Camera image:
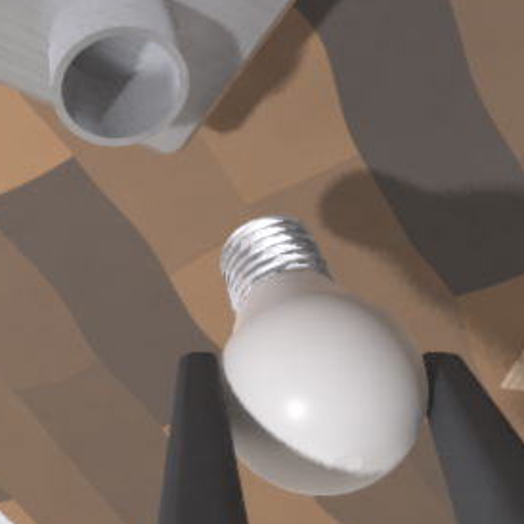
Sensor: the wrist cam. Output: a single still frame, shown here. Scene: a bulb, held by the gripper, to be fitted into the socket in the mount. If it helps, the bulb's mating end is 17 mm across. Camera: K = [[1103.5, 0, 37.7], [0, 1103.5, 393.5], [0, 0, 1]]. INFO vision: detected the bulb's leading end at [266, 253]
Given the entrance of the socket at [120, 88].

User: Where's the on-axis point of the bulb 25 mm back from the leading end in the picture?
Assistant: [301, 344]

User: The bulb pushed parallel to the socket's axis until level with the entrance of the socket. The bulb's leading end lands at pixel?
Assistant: [265, 249]

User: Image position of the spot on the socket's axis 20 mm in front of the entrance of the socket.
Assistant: [131, 169]

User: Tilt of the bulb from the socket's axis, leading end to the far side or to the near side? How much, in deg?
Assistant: 5.7° to the far side

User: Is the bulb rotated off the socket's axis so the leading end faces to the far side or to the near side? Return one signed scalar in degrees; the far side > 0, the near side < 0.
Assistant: 5.7

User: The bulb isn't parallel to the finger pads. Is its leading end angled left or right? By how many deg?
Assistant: 3.5° left

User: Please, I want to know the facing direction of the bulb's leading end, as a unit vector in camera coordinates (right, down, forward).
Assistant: [-0.06, -0.67, 0.74]

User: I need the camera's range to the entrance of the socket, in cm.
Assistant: 17.4 cm

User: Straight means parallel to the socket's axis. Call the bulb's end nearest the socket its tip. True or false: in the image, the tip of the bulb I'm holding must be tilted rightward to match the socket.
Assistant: True

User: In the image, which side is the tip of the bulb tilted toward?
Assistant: Left

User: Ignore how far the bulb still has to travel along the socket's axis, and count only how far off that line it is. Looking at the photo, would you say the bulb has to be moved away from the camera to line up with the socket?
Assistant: No

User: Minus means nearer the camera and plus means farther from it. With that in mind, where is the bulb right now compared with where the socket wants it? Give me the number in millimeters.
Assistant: +39 mm

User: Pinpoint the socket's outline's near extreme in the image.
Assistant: [107, 37]

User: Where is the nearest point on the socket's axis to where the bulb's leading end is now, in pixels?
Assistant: [120, 92]

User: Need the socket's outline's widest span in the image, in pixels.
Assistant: 119

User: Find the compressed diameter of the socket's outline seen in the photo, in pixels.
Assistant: 101
